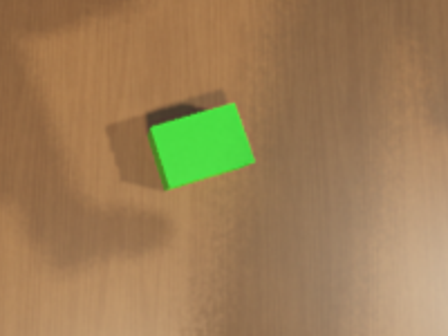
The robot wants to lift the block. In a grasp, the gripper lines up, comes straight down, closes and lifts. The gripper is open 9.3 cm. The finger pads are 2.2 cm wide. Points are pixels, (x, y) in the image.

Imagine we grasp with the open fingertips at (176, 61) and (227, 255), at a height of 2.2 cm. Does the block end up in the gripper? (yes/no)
yes
